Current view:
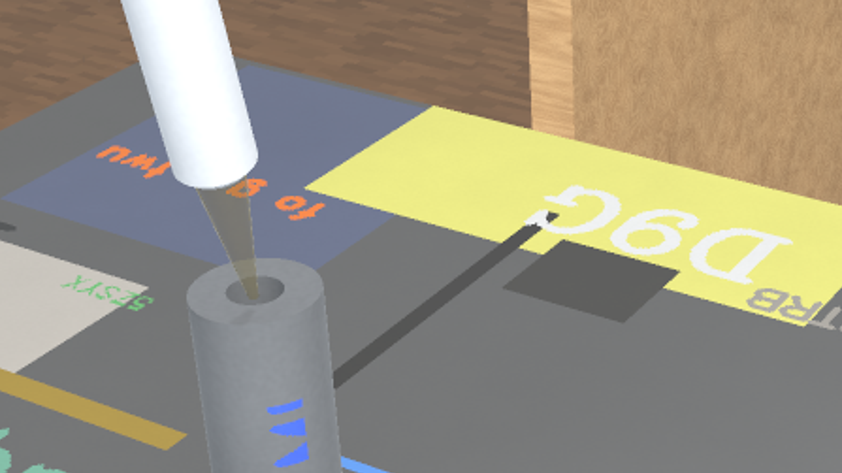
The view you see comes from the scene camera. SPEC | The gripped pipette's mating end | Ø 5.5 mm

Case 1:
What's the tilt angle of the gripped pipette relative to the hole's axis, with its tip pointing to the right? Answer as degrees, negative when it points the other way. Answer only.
+7
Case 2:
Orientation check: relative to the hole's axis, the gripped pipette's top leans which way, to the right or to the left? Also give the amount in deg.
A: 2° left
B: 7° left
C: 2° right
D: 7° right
B
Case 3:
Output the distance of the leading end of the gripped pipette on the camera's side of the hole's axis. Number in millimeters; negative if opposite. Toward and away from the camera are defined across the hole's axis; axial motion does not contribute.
+3.5
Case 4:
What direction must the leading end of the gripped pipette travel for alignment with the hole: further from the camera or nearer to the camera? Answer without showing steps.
Further
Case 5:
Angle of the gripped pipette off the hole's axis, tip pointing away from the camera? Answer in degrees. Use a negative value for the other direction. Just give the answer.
+10
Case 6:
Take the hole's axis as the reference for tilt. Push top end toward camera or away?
away
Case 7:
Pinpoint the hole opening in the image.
[255, 290]
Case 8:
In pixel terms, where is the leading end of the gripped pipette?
[253, 296]
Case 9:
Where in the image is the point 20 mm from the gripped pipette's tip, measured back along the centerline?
[209, 141]
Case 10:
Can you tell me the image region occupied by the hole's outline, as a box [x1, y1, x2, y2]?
[225, 276, 284, 305]
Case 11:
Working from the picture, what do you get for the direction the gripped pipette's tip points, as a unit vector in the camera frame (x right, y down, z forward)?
[0.06, 0.74, 0.67]
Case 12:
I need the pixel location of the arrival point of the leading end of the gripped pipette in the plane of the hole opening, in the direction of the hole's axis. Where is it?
[254, 307]
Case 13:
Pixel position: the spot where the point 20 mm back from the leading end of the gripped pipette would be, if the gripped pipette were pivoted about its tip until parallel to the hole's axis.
[231, 119]
